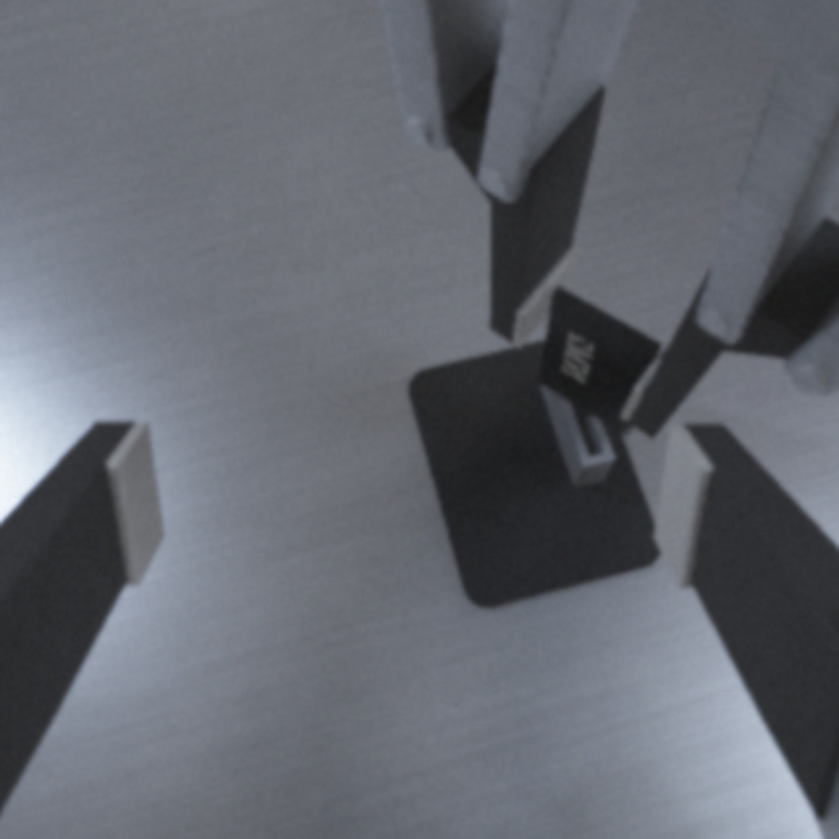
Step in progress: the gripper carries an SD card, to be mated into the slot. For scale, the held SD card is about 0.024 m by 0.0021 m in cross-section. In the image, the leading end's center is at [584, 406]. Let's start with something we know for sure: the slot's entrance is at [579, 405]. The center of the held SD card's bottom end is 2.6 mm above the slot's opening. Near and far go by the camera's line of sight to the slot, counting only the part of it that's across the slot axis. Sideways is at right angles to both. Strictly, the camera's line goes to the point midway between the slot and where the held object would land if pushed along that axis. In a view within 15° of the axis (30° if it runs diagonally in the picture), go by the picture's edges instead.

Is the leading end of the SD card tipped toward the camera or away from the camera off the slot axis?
Toward
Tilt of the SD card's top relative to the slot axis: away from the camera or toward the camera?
Away
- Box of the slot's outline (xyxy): [555, 356, 604, 457]
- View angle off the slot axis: 26 degrees
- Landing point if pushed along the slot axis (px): [583, 411]
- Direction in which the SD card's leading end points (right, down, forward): [0.03, 0.45, 0.89]
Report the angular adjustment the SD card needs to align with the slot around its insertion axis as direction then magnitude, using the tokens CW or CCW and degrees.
CW 37
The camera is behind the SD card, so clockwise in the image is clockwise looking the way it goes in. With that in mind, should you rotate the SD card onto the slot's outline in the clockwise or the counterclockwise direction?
Rotate it in the clockwise direction.
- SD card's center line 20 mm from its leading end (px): [597, 353]
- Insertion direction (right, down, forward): [0.03, 0.32, 0.95]
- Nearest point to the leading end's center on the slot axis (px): [580, 400]
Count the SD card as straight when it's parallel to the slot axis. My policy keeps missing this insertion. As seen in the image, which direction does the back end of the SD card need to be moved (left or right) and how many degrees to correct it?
Right, 3 degrees
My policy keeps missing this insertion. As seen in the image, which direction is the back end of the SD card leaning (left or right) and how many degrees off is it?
Left, 3 degrees
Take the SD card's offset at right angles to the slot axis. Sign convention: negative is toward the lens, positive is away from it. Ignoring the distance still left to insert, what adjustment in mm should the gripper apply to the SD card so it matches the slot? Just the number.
1.0
